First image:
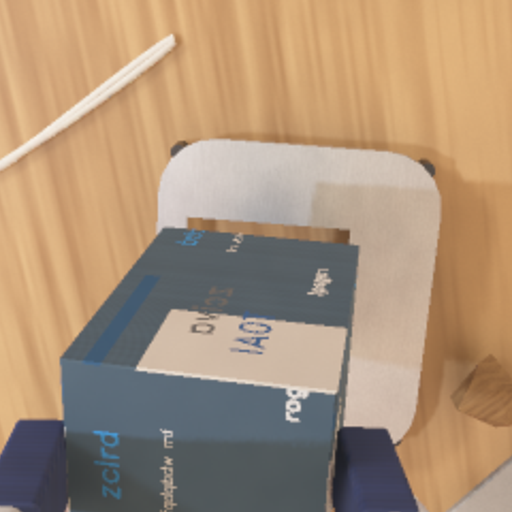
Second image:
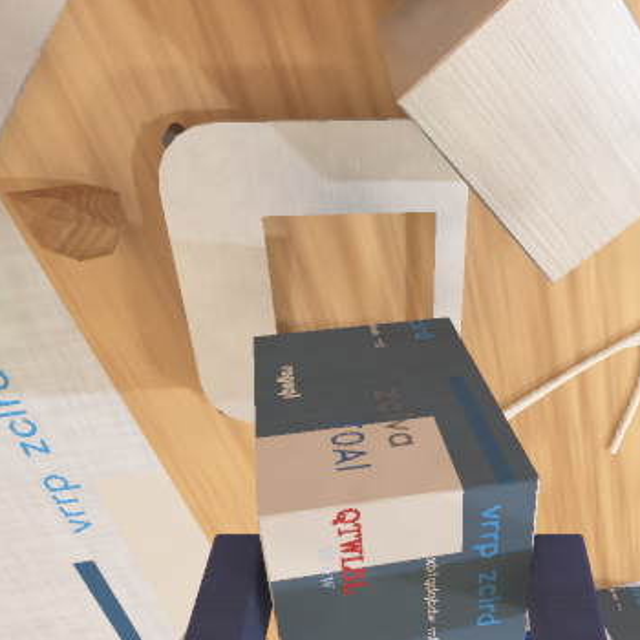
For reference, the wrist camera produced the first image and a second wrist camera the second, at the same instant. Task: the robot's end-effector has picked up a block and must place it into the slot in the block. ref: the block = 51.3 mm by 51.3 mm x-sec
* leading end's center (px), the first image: (256, 323)
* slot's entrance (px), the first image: (263, 300)
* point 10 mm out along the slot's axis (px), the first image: (261, 311)
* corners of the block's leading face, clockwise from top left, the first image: (164, 226), (359, 244), (344, 416), (164, 394)
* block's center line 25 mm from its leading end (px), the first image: (239, 369)
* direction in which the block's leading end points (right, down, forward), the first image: [0.16, -0.36, 0.92]
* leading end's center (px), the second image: (359, 409)
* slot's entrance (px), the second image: (353, 291)
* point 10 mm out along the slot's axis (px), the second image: (354, 307)
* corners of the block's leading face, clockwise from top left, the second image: (253, 336), (448, 316), (448, 470), (278, 493)
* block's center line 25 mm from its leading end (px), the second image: (372, 460)
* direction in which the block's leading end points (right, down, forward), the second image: [-0.20, -0.53, 0.83]
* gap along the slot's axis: 48.9 mm
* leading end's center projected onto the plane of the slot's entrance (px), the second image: (354, 320)
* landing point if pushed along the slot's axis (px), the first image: (266, 270)
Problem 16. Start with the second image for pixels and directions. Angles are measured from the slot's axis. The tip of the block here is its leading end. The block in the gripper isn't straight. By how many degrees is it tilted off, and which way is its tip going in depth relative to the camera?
5.9°, tip away from the camera
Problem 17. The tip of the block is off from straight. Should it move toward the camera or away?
toward
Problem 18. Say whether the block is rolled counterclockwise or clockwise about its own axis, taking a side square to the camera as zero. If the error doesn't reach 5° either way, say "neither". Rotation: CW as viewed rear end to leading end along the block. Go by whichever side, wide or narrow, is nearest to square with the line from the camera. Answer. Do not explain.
clockwise
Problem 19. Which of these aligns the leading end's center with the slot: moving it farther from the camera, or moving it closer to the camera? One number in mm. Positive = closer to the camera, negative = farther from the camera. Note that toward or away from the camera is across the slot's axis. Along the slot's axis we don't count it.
+10.5
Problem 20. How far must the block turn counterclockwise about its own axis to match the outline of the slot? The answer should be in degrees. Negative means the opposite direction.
-0.9
